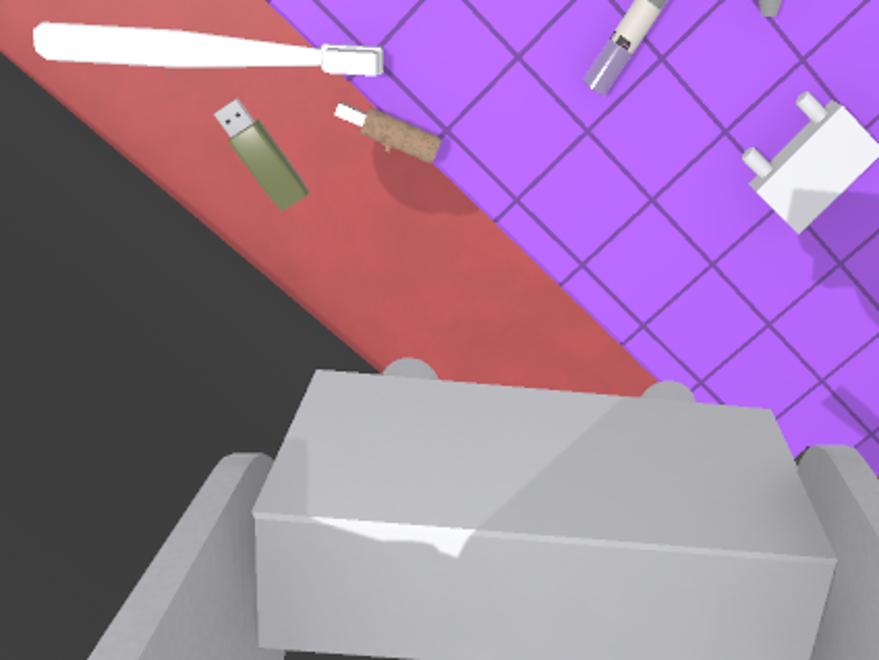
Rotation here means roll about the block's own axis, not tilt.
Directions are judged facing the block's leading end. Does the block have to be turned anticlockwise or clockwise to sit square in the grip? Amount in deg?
6° clockwise
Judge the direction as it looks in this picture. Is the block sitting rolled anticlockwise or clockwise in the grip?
Clockwise
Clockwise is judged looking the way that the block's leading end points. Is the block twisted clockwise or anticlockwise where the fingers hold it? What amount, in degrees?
6° clockwise
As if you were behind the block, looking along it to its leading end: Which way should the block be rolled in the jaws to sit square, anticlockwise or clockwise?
Anticlockwise
